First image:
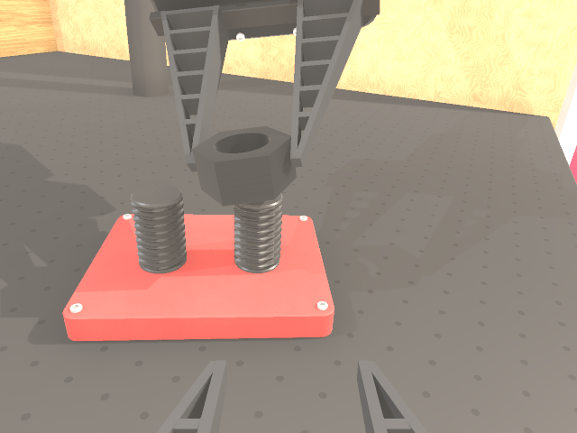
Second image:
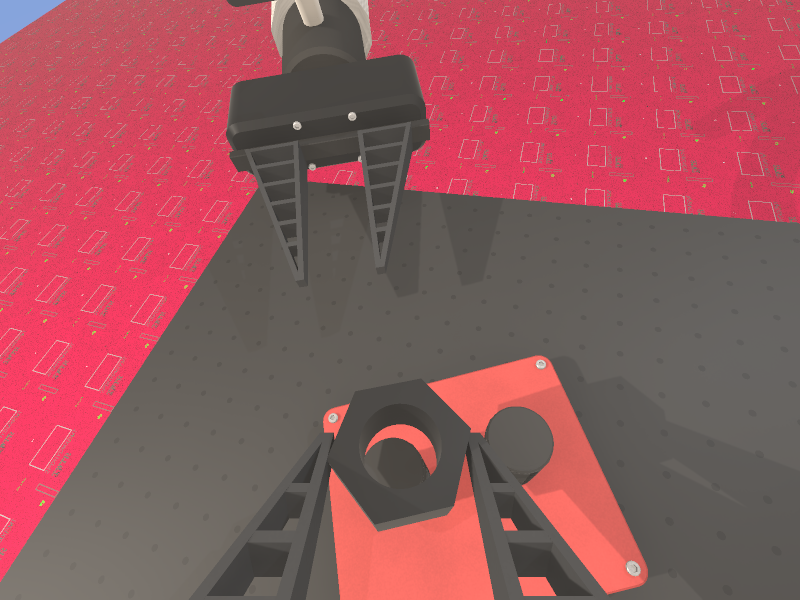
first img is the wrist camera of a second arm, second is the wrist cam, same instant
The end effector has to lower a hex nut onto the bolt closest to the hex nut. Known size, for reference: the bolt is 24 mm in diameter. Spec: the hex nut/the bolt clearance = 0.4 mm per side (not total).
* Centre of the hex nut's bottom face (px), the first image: (249, 184)
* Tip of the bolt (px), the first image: (258, 195)
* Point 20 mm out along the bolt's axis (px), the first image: (259, 155)
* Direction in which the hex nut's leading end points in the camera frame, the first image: [0.10, 0.87, 0.48]
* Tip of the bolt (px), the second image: (391, 470)
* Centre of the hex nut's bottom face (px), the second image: (400, 460)
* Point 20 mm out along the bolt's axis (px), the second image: (380, 460)
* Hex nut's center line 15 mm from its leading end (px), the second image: (400, 448)
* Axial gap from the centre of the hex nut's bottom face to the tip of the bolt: 6 mm
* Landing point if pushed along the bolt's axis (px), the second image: (402, 463)
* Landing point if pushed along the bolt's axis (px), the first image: (249, 196)
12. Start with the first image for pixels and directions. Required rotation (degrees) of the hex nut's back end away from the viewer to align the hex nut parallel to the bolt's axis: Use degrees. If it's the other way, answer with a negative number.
1.9
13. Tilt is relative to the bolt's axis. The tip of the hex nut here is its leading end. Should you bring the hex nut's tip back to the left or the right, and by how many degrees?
The left, 9.0°
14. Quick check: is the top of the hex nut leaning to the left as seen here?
Yes.
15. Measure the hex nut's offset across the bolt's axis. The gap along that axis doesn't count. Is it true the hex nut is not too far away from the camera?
Yes
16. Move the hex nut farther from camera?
Yes
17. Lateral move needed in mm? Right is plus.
4 mm
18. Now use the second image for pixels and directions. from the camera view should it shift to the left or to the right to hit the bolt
to the left
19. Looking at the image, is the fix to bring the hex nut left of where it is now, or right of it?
The fix is to bring it left.
